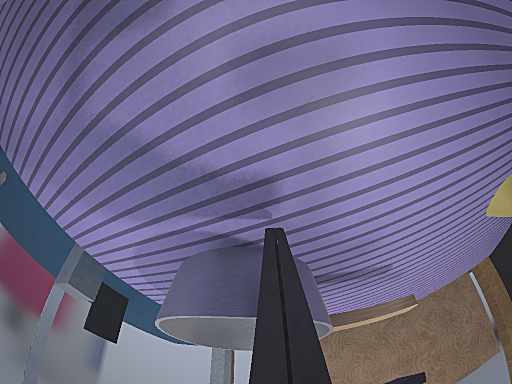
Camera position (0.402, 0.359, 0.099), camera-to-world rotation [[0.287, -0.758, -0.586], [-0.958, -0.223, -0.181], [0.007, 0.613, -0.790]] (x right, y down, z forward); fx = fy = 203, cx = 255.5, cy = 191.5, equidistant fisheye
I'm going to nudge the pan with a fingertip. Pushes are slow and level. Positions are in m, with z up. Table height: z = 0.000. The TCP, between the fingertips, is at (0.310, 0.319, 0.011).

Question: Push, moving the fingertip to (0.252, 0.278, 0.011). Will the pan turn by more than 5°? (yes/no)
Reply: yes

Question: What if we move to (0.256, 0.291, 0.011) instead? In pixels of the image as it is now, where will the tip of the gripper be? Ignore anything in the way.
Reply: (281, 273)

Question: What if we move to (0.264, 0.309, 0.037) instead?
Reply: (266, 295)

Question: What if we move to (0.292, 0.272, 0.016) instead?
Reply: (321, 259)

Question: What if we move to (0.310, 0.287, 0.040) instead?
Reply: (324, 272)

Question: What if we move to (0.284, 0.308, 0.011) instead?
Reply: (275, 254)
